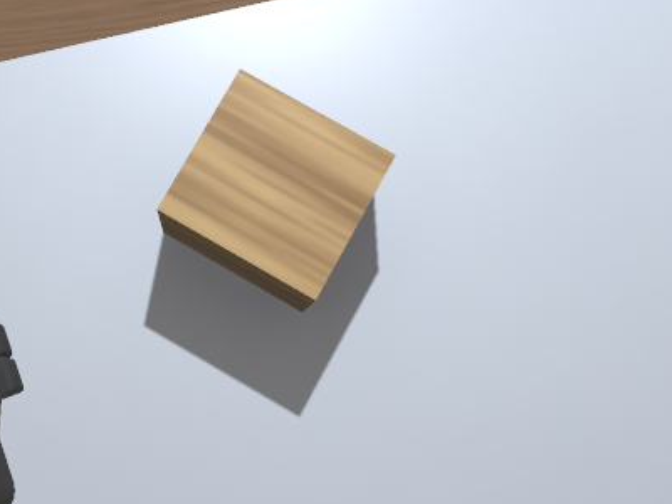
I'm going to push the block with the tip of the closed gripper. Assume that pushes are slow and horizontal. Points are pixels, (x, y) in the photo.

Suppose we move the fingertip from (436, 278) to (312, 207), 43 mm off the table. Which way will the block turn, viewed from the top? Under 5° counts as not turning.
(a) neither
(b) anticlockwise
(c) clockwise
a
